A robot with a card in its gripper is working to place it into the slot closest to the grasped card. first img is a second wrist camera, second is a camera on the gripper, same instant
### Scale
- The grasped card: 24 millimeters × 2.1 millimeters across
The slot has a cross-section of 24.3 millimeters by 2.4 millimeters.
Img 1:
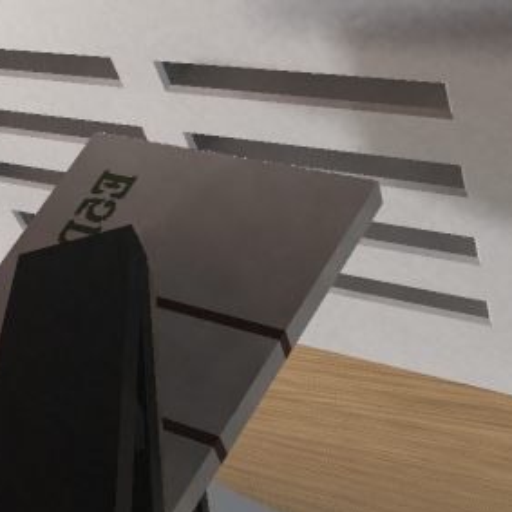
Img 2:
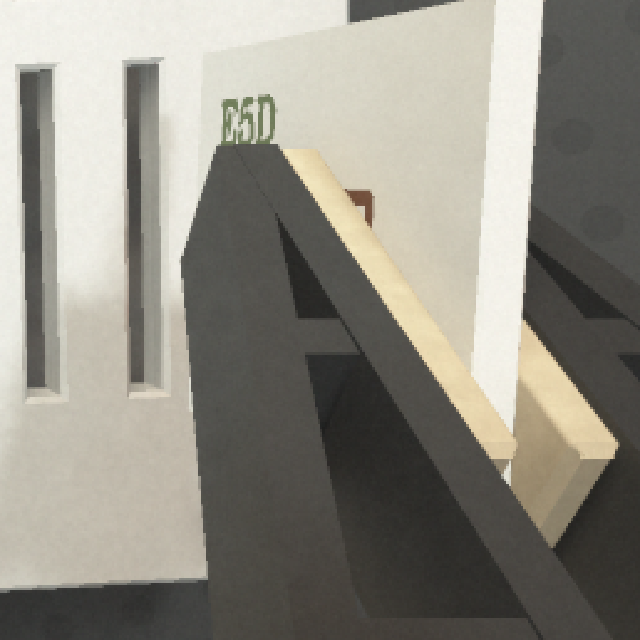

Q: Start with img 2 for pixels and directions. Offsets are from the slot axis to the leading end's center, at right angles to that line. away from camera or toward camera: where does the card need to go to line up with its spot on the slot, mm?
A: toward camera, 1.0 mm
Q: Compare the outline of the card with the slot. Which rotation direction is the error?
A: Clockwise
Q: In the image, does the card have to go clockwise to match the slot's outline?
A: No.
